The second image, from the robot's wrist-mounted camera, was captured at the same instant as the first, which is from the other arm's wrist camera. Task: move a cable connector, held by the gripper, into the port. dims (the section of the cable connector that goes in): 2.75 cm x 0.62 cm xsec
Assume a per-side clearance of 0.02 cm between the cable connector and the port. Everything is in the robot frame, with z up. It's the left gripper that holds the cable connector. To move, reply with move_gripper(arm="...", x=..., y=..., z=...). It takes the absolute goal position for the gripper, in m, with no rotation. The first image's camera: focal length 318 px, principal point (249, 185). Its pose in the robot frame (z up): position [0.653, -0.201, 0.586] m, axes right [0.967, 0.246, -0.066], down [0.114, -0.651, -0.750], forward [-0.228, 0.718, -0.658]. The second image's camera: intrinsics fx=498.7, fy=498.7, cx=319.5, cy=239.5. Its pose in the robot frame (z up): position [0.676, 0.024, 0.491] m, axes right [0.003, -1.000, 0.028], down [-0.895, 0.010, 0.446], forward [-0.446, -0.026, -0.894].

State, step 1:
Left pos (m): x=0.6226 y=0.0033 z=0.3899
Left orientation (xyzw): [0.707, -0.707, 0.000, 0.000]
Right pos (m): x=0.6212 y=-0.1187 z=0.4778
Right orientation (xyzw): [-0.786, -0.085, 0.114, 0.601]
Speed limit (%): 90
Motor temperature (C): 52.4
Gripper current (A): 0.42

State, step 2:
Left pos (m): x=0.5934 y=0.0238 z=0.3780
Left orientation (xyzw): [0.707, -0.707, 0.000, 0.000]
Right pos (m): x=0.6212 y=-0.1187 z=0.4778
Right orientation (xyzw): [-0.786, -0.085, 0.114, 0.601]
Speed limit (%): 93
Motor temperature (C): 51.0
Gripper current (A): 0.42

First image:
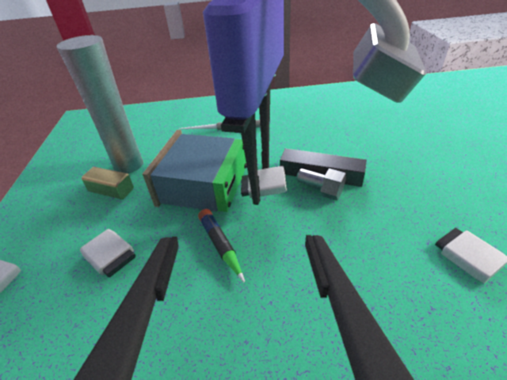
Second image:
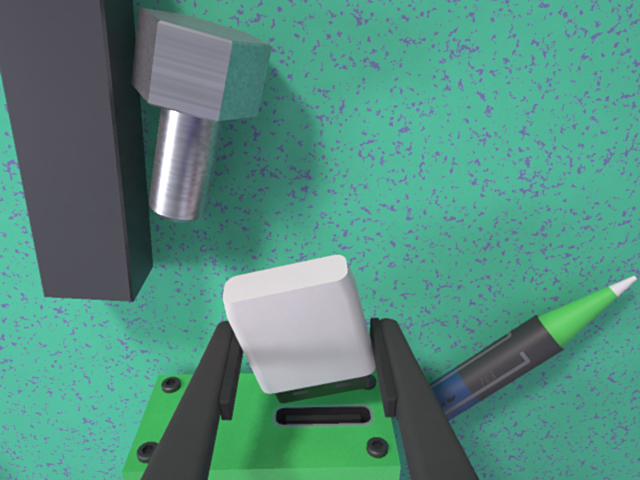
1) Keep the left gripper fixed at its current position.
move_gripper(arm="left", x=0.5934, y=0.0238, z=0.3780)
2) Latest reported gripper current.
0.42 A
